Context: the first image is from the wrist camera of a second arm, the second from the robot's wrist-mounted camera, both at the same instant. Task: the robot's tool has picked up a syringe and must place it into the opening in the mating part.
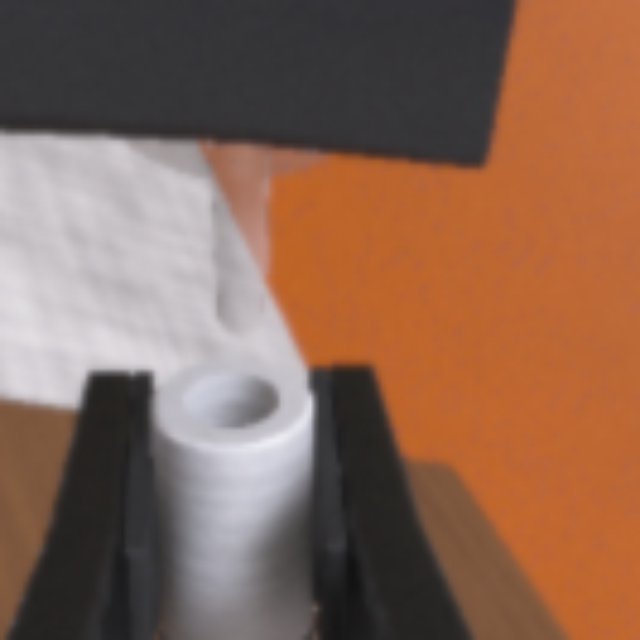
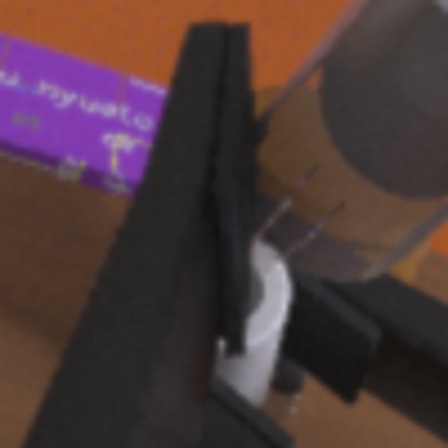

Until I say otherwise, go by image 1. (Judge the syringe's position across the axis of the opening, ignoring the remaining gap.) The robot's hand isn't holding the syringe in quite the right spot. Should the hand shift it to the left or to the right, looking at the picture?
It should shift it to the left.
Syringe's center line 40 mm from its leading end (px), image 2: (401, 112)
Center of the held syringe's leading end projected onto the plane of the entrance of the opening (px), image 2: (253, 298)
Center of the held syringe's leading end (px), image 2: (262, 255)
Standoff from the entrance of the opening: 0.97 cm

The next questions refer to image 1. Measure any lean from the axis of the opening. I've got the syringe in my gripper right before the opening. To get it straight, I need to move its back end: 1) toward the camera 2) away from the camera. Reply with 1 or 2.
2

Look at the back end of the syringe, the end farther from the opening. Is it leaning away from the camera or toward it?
Toward it
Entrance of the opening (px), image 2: (227, 288)
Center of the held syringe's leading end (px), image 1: (241, 316)
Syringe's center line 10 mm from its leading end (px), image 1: (239, 224)
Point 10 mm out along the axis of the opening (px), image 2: (236, 243)
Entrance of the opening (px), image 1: (231, 399)

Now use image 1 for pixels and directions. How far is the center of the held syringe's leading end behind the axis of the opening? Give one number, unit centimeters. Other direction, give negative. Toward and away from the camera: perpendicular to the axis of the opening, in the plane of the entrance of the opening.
-0.29
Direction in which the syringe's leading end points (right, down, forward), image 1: [0.00, 0.82, 0.57]
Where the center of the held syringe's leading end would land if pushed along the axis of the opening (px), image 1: (243, 419)
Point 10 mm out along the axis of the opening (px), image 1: (229, 293)

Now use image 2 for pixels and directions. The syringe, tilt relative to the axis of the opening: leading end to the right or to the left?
Left
